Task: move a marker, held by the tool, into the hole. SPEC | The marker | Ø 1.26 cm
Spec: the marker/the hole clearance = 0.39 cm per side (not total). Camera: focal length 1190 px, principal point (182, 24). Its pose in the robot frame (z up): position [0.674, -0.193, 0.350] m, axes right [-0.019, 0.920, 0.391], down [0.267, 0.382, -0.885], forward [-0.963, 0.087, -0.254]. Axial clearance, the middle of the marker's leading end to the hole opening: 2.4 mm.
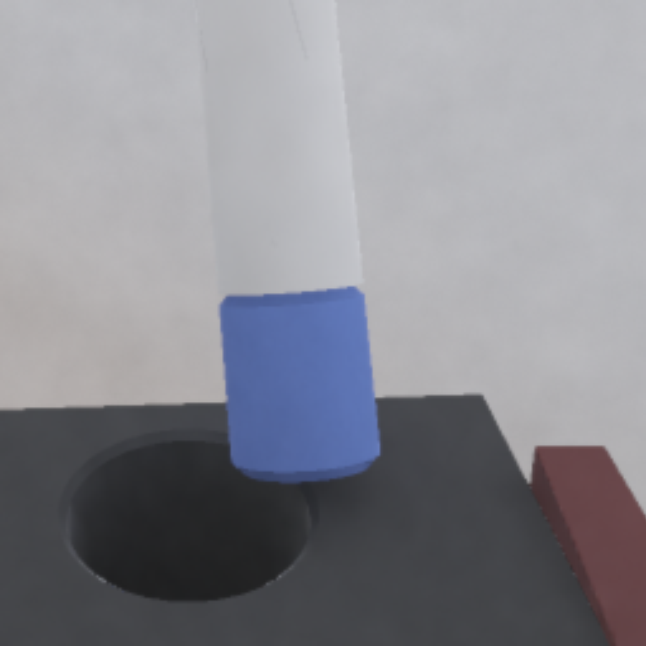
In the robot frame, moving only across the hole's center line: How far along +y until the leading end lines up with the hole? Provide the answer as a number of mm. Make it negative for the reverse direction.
-9.2

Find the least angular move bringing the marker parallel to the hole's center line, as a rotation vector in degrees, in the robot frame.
[-5, 23, 10]

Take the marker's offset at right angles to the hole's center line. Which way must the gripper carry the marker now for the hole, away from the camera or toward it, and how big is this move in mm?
Toward the camera, 2.4 mm.

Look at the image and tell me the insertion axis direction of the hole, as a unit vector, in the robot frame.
[0.00, 0.40, -0.92]

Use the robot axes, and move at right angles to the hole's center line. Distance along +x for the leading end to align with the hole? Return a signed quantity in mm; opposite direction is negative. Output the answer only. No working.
2.0

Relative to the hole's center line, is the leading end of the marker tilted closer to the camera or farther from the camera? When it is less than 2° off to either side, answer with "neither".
Closer

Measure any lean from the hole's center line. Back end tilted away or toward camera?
away

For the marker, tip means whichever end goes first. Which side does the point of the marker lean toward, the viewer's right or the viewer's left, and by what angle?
The viewer's right, 6°

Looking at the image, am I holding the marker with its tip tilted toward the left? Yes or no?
No

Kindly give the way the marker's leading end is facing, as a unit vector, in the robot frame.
[0.42, 0.43, -0.80]

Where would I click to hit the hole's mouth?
(188, 506)

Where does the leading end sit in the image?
(306, 467)

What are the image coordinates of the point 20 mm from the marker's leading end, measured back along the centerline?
(284, 228)

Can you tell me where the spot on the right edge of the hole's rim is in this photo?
(310, 510)

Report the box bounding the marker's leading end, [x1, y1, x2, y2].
[244, 454, 369, 482]

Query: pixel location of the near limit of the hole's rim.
(180, 594)

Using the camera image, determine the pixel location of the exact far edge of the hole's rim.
(194, 433)

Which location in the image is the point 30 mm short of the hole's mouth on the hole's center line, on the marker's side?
(187, 173)

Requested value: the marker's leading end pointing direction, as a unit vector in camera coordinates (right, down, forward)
[0.08, 0.98, -0.16]

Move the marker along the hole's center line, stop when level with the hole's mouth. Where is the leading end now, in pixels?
(305, 491)

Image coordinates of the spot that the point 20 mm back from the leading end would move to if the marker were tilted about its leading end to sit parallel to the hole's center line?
(312, 252)

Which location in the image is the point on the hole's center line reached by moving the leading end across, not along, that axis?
(188, 481)
